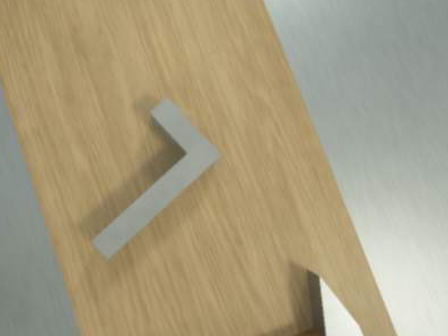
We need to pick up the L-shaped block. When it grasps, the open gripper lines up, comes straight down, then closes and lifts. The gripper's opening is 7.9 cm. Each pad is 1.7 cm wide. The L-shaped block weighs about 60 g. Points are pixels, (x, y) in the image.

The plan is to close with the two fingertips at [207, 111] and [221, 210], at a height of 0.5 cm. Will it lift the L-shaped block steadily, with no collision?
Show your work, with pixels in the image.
Way in: clear.
The fingers overlap it by 1.9 cm from their tips.
They meet a corner or a slope.
That's too steep for friction to hold.
Answer: No.
